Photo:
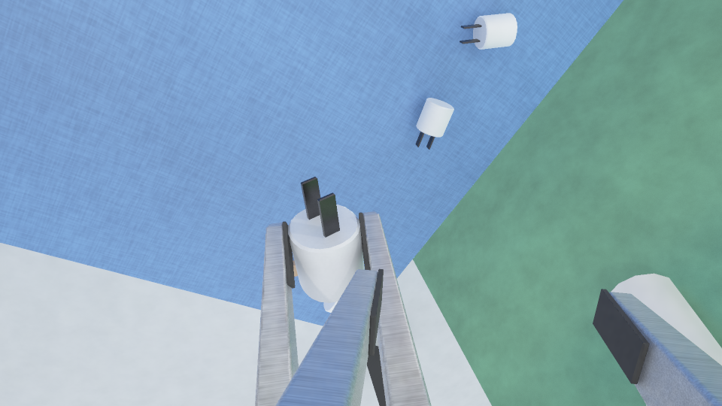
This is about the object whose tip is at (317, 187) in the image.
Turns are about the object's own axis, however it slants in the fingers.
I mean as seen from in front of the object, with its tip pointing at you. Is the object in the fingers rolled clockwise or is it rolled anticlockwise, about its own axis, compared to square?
anticlockwise
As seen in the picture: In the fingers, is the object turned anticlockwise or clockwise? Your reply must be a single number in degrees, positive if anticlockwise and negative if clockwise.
27.0
